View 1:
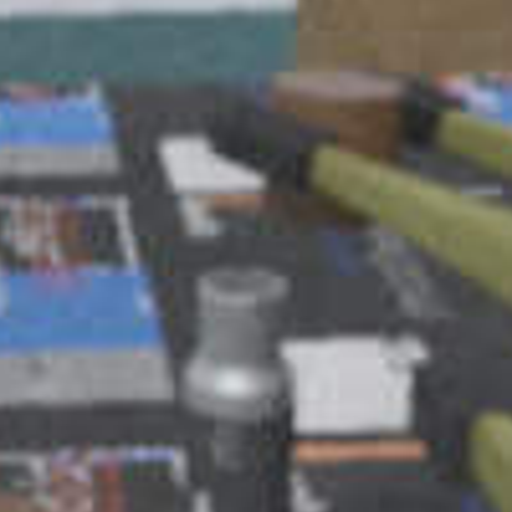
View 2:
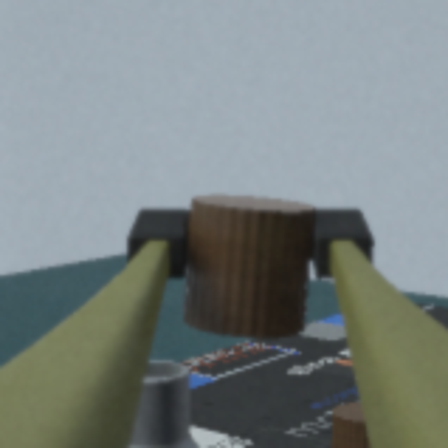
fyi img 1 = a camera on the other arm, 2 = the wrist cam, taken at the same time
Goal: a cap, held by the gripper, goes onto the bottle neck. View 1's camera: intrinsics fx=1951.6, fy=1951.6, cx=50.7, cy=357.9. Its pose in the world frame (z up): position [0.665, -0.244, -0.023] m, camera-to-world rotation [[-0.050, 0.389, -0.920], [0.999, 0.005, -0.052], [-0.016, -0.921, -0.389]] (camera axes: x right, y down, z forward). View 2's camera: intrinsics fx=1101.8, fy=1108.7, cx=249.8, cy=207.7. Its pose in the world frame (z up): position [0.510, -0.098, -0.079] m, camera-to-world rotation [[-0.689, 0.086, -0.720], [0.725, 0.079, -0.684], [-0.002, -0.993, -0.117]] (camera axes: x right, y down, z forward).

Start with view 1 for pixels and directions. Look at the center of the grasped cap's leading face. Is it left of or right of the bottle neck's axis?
Right

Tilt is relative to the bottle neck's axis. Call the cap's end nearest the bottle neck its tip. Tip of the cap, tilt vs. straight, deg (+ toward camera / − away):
3.6°

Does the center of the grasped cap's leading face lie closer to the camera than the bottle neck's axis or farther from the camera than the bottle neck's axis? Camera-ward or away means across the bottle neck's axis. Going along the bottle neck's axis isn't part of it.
Farther
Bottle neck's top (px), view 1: [242, 284]
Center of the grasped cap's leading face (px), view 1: [326, 213]
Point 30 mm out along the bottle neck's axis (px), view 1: [247, 86]
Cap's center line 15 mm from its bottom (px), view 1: [335, 114]
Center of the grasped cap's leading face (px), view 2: [243, 324]
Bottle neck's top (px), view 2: [151, 370]
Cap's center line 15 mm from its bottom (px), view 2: [251, 231]
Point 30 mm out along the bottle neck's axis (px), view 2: [149, 186]
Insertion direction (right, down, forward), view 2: [0.00, 0.99, 0.12]
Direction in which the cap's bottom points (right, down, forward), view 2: [-0.08, 0.99, 0.11]
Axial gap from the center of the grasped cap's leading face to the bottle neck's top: 8.2 mm
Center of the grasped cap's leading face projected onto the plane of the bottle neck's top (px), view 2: [244, 374]
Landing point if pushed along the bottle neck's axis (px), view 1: [324, 264]
